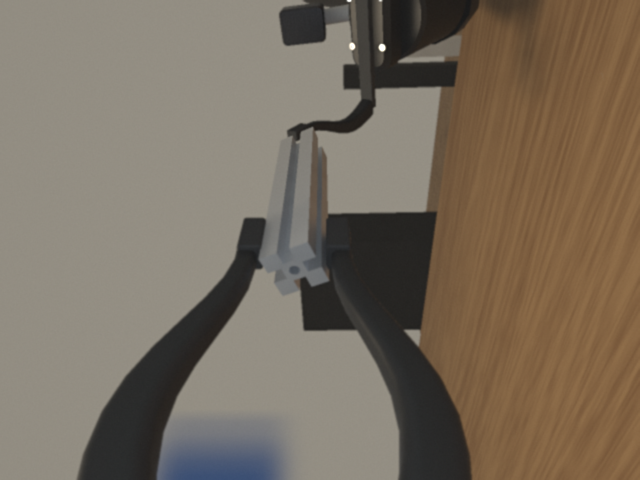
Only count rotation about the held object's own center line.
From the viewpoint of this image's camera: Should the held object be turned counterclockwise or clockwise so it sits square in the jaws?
Clockwise

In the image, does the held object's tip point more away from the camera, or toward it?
Away

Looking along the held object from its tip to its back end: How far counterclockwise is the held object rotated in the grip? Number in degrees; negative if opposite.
-23
